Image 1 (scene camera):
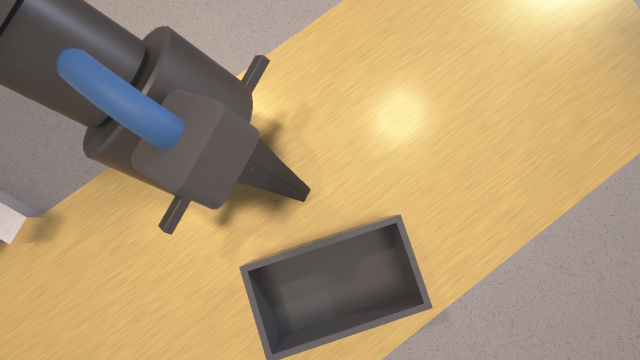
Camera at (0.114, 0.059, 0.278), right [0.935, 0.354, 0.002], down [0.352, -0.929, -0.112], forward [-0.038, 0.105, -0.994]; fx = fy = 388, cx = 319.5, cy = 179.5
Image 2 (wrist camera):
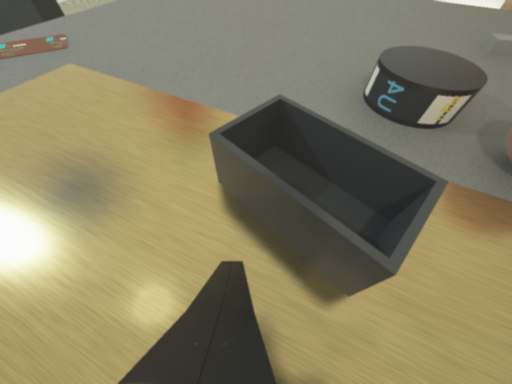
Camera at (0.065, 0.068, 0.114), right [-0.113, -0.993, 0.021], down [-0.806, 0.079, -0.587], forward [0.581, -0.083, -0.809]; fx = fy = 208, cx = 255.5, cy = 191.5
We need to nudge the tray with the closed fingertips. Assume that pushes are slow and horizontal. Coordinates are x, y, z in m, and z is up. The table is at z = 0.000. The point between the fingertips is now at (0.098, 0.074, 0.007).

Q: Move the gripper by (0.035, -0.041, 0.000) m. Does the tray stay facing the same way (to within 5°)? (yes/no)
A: yes
